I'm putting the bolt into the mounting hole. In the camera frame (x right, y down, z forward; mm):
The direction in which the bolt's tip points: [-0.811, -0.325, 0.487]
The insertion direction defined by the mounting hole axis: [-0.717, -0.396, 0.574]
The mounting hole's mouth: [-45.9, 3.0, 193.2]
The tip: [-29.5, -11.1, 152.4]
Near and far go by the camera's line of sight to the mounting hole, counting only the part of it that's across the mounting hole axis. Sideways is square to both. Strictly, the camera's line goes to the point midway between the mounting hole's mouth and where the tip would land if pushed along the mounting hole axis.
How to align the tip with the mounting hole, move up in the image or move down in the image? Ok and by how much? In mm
down, 17 mm
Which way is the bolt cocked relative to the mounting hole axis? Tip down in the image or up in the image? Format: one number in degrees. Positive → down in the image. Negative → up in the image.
7
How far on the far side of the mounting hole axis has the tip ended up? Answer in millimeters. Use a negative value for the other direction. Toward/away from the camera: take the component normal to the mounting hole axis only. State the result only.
-31
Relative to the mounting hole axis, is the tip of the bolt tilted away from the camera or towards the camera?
towards
